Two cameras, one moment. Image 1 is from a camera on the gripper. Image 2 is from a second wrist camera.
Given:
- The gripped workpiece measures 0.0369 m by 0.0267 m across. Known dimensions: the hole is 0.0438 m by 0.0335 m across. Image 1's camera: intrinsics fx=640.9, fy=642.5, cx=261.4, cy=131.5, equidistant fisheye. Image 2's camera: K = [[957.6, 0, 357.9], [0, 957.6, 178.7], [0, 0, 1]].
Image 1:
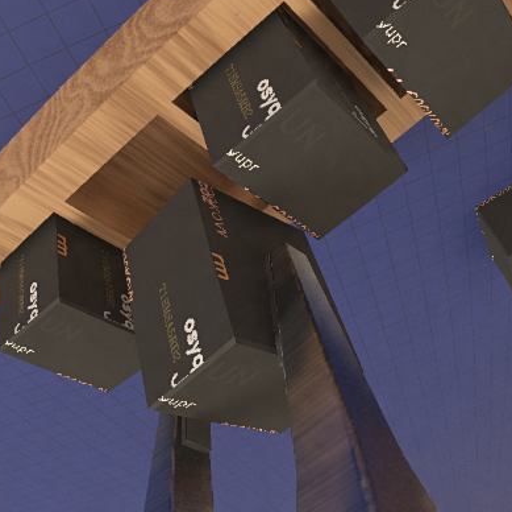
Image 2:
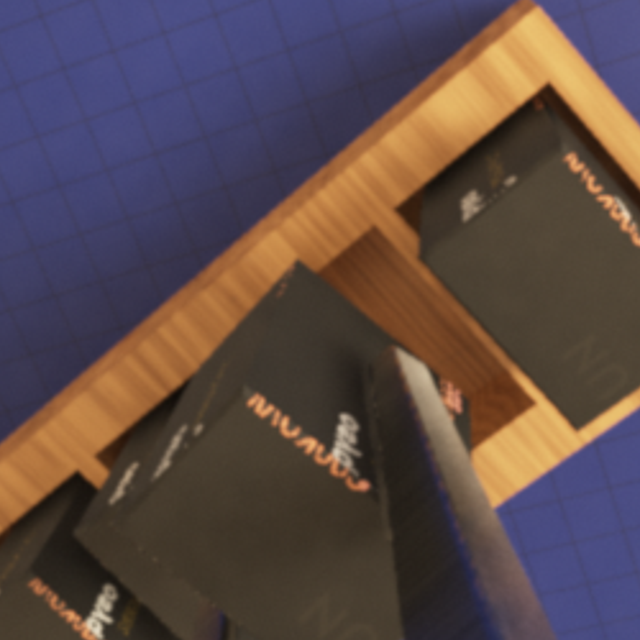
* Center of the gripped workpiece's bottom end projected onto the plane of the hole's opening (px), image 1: (205, 206)
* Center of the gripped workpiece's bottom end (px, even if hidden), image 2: (332, 382)
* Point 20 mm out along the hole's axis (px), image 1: (187, 260)
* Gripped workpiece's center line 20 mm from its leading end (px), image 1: (233, 302)

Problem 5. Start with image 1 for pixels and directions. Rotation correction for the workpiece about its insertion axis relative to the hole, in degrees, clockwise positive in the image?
+8
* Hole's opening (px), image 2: (385, 371)

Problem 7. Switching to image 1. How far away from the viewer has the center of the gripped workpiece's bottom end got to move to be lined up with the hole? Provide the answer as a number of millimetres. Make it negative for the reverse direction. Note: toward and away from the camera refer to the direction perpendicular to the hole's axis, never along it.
-5

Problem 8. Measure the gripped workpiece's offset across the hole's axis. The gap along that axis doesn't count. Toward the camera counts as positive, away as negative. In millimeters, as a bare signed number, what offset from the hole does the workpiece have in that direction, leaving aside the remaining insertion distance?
-5
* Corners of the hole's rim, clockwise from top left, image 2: (235, 339), (374, 224), (537, 403), (395, 506)
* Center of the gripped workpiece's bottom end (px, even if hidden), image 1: (215, 239)
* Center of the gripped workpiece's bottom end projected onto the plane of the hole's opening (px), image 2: (339, 351)
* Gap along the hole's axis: 12 mm
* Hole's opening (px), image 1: (173, 201)
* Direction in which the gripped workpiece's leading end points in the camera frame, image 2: [0.09, -0.27, 0.96]
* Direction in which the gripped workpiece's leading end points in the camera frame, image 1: [-0.26, -0.60, 0.76]
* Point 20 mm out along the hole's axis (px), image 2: (378, 428)
